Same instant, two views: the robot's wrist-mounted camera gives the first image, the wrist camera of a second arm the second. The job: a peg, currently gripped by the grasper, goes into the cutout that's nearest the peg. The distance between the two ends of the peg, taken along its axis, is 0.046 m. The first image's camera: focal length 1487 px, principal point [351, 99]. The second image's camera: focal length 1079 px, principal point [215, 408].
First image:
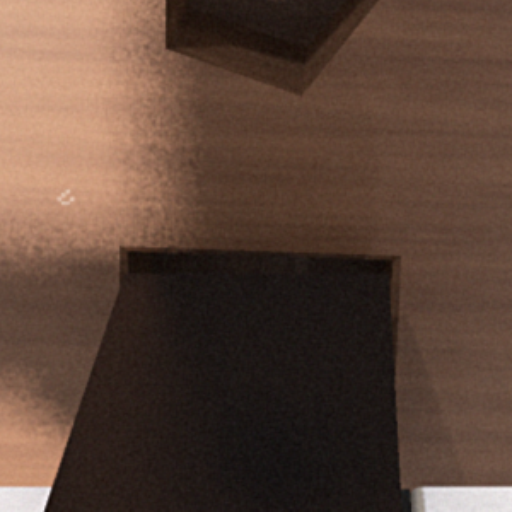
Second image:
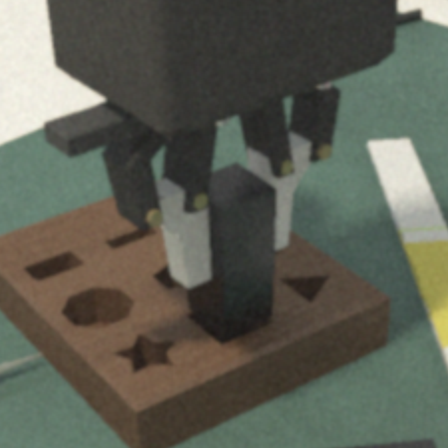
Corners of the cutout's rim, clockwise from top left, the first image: [127, 253], [393, 262], [381, 498], [128, 490]
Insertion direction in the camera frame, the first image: [0.00, -0.27, 0.96]
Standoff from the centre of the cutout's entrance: 2.1 mm
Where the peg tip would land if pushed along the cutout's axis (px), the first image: [260, 378]
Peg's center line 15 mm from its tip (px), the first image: [245, 505]
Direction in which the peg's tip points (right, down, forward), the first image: [0.00, -0.32, 0.95]
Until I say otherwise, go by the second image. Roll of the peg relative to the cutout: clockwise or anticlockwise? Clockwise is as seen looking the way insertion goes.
Anticlockwise
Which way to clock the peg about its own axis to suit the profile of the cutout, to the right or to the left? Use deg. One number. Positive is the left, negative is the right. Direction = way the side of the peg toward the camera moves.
2
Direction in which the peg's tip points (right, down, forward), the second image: [0.01, 0.74, 0.67]
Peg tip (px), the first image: [259, 391]
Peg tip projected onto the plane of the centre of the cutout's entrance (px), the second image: [230, 317]
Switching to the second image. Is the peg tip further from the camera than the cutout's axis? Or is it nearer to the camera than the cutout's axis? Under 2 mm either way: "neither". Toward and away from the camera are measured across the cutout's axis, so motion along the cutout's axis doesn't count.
neither
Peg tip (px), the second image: [230, 312]
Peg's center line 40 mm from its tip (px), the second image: [230, 203]
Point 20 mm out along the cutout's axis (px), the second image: [228, 265]
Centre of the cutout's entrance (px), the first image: [257, 379]
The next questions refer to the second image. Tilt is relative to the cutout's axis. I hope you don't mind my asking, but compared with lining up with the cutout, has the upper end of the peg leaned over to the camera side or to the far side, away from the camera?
Camera side
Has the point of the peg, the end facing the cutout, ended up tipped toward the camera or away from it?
Away from it
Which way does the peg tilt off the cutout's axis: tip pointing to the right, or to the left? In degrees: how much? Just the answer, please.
Left, 1°
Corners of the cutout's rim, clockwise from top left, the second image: [186, 314], [237, 293], [273, 321], [221, 344]
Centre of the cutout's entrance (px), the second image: [229, 318]
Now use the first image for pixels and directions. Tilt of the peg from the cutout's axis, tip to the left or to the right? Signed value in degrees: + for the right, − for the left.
0
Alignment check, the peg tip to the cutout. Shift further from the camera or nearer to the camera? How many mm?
Further, 0.1 mm
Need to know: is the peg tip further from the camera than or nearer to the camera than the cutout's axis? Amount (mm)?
Nearer, 0.1 mm
